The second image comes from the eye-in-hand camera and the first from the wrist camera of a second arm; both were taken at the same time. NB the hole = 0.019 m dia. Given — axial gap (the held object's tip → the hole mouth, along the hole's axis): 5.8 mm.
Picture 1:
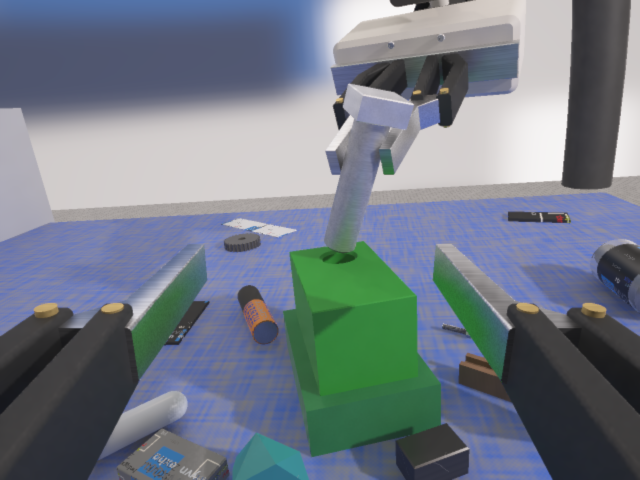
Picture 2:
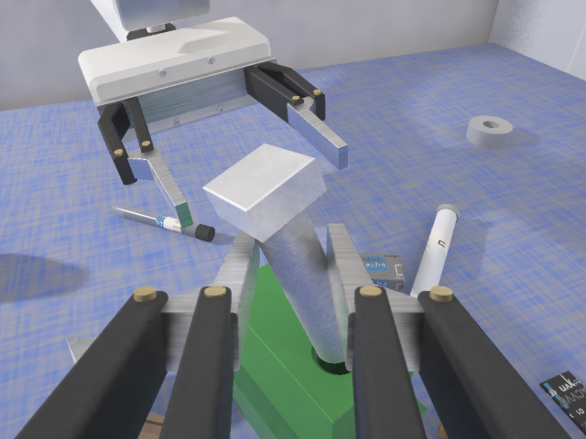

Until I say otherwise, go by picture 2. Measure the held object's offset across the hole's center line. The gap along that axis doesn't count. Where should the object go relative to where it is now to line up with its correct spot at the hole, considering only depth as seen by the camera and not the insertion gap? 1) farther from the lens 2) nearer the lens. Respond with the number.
1
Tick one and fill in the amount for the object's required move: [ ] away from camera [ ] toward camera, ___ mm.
Away from camera, 1 mm
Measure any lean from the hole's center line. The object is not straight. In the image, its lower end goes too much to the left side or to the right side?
right
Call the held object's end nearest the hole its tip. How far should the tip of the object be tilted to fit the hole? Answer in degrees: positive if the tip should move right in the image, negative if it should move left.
-20°
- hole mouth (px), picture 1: x=338, y=256
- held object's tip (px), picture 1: x=338, y=246
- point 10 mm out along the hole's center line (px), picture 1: x=337, y=240
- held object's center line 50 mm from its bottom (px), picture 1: x=360, y=164
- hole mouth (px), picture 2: x=338, y=352
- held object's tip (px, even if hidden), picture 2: x=339, y=345
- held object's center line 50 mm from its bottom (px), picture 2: x=297, y=259
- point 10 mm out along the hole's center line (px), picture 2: x=339, y=337
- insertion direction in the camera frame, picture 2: [0.00, 0.78, 0.63]
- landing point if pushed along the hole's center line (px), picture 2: x=338, y=354
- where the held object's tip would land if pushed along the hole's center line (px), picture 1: x=339, y=255
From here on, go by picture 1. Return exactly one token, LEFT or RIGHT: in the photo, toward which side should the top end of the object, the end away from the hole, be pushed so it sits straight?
LEFT
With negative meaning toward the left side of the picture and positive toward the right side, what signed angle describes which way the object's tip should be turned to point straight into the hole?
+17°
